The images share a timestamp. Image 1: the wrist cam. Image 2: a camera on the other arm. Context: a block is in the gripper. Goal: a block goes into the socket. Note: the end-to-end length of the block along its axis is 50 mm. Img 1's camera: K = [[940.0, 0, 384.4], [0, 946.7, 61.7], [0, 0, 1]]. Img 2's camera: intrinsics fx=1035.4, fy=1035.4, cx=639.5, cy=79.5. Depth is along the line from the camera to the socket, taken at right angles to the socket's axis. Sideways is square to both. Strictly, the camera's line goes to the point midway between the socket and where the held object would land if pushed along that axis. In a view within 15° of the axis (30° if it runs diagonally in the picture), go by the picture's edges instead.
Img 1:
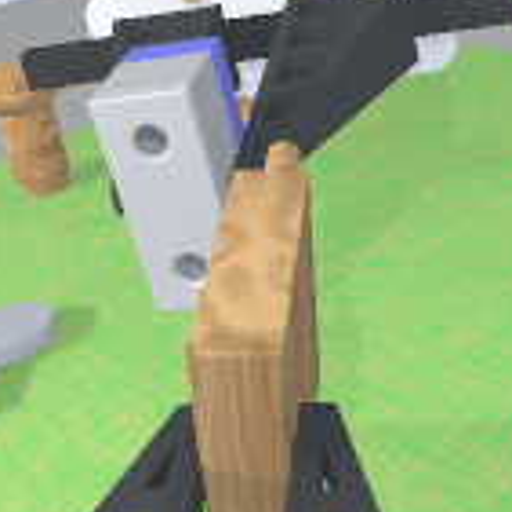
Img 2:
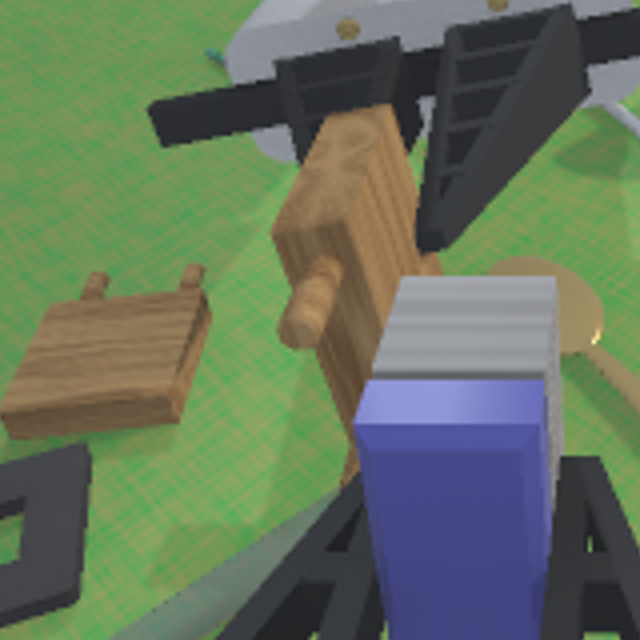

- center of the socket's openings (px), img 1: (171, 208)
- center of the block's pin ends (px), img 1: (289, 219)
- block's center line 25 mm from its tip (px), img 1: (271, 325)
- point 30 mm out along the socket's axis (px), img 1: (109, 326)
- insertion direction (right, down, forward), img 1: [0.08, -0.41, 0.91]
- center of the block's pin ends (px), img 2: (329, 417)
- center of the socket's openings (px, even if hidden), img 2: (492, 417)
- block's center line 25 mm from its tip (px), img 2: (365, 298)
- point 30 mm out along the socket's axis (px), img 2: (518, 266)
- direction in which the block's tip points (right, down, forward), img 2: [0.07, 0.40, -0.92]
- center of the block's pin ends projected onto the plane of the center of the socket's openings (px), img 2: (323, 435)
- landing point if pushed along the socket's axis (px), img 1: (292, 209)

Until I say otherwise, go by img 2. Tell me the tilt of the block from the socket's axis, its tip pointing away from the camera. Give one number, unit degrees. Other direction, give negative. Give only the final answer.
-4.0

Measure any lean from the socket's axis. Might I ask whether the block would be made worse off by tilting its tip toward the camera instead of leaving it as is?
Yes

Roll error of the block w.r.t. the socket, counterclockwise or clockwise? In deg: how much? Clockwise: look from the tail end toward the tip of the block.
10.1° clockwise

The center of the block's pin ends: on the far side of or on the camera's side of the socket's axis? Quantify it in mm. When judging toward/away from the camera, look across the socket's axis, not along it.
8.8 mm to the far side

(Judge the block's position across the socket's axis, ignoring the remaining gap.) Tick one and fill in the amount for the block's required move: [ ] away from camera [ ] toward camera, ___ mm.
Toward camera, 8.8 mm

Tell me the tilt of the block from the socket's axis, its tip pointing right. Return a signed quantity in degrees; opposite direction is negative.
+2.8

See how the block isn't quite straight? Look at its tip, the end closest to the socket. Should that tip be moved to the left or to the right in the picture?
Left
